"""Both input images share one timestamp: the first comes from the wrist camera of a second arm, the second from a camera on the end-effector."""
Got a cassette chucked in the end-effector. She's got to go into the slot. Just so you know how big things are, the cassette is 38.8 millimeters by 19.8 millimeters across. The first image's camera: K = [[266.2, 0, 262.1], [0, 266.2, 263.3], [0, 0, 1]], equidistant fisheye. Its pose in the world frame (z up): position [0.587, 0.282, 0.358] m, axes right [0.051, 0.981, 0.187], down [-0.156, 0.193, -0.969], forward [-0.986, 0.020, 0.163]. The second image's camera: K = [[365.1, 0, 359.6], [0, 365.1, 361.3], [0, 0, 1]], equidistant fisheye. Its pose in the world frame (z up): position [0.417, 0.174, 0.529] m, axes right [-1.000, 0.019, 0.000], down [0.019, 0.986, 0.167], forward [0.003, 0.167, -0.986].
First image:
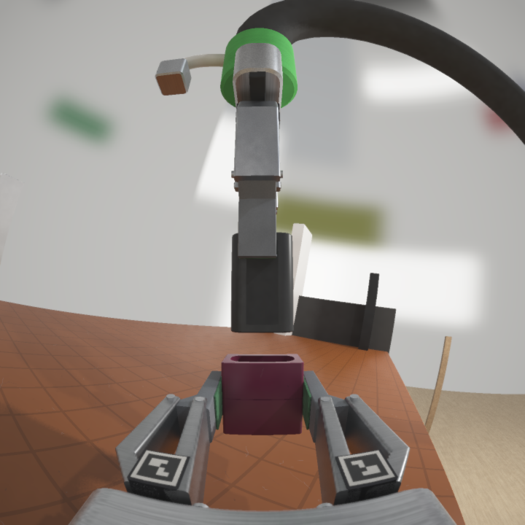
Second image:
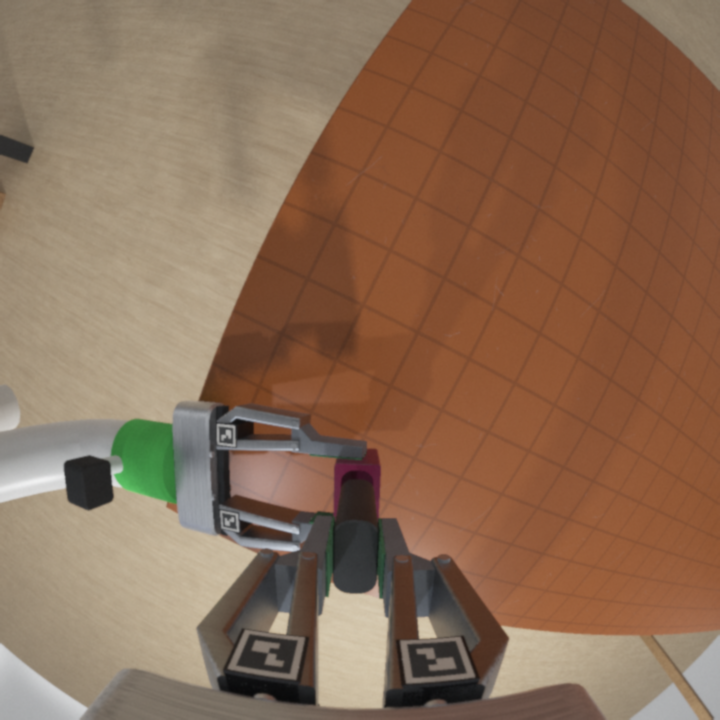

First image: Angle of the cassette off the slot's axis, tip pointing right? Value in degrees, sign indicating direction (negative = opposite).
0.0
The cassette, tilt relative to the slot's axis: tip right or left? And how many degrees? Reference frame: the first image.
0.0°
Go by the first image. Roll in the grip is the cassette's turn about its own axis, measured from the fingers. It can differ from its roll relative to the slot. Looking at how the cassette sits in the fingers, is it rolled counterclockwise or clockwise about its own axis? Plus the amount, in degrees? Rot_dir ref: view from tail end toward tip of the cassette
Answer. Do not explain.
0.0°
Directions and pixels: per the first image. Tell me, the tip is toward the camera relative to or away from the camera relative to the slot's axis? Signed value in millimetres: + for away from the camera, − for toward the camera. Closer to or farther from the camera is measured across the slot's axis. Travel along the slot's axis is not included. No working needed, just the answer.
0.3
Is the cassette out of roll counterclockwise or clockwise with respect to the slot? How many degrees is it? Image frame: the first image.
0.0°
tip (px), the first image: (262, 331)
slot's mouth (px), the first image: (262, 358)
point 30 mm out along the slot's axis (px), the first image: (262, 311)
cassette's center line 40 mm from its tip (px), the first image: (262, 268)
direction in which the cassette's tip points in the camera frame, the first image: [0.00, 0.99, -0.16]
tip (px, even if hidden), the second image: (356, 509)
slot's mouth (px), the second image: (356, 499)
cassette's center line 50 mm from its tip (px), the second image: (355, 548)
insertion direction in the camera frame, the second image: [0.00, 0.02, 1.00]
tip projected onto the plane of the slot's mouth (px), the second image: (357, 499)
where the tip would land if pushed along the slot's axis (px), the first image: (262, 358)
